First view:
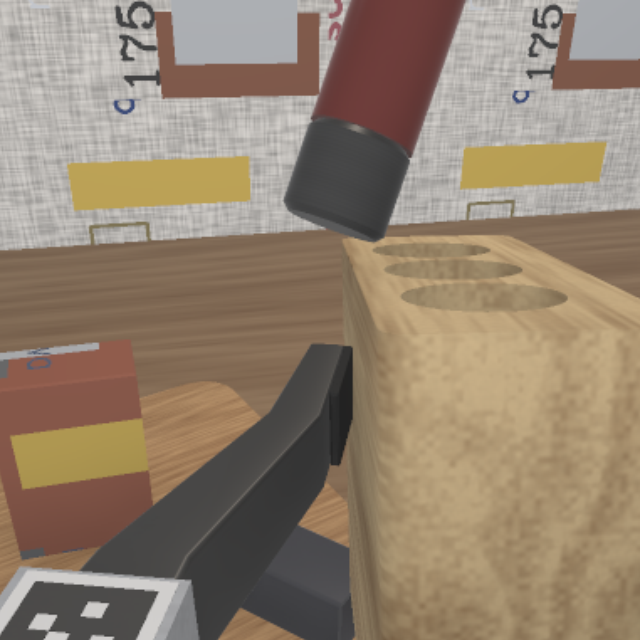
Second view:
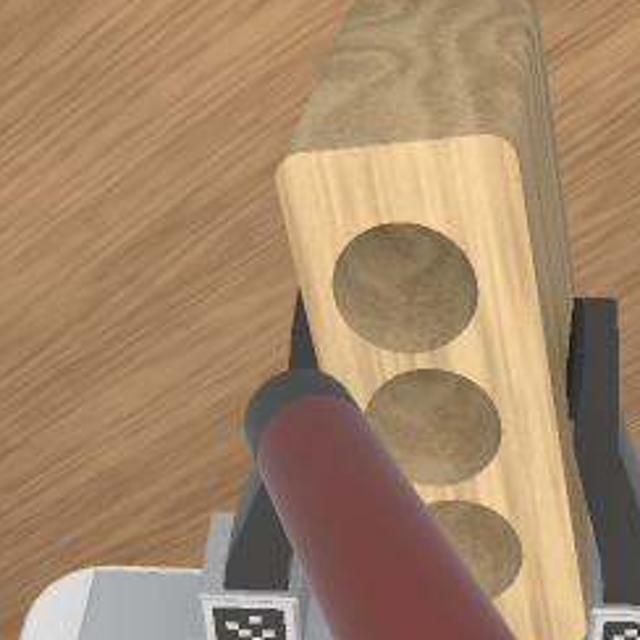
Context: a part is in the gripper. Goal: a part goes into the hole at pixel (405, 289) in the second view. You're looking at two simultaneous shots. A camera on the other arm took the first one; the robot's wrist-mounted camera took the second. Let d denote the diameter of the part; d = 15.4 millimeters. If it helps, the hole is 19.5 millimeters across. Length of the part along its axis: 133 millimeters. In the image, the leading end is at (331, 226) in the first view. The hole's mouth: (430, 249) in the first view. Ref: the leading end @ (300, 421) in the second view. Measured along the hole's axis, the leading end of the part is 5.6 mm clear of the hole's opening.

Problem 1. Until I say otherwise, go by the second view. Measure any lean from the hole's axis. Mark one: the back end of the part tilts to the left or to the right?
right
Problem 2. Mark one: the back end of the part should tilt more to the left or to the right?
left
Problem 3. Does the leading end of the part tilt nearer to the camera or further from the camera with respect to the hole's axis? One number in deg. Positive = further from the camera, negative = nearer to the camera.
18
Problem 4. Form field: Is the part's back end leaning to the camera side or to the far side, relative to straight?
The back end leans 18° to the camera side.
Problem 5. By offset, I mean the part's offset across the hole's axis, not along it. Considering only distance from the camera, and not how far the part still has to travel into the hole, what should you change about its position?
Move it closer to the camera
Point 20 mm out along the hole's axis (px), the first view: (431, 121)
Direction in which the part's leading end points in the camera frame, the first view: [-0.33, 0.94, 0.07]
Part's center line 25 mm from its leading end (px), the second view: (334, 482)
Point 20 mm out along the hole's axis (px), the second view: (387, 362)
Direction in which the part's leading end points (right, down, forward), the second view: [-0.35, -0.32, 0.88]
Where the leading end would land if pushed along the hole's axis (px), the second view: (306, 400)
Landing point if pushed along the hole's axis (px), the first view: (332, 264)
